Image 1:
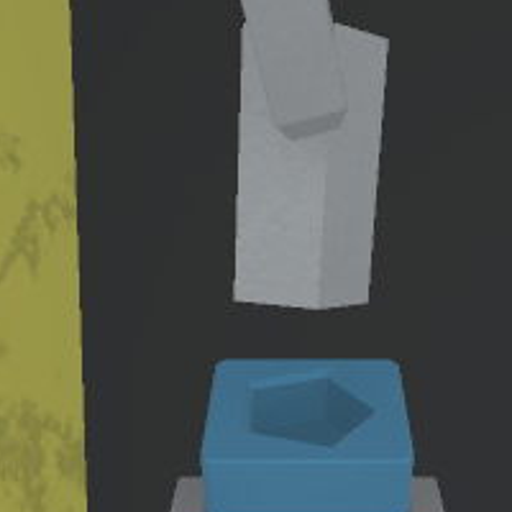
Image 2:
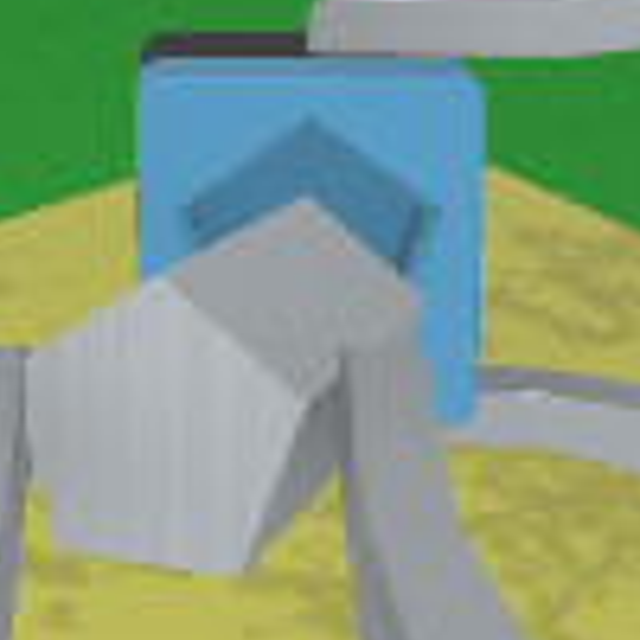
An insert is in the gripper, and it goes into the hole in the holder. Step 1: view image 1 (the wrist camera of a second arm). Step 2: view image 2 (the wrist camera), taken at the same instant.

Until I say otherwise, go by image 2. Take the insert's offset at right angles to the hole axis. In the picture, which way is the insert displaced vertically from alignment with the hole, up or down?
Down
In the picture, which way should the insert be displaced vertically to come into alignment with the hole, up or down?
Up
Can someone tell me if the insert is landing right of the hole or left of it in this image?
It's landing left of it.
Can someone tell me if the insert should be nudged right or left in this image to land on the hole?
It should be nudged right.
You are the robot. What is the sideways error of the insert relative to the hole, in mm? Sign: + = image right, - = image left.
-1 mm
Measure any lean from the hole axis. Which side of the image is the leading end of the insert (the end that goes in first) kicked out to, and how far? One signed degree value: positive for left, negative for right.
-18°
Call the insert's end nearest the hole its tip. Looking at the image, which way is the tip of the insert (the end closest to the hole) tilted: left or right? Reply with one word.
right
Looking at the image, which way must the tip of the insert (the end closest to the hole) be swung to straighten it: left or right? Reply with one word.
left
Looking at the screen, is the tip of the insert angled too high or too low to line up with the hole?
Too low
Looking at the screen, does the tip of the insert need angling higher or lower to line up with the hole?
Higher
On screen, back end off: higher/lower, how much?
Higher, 3°
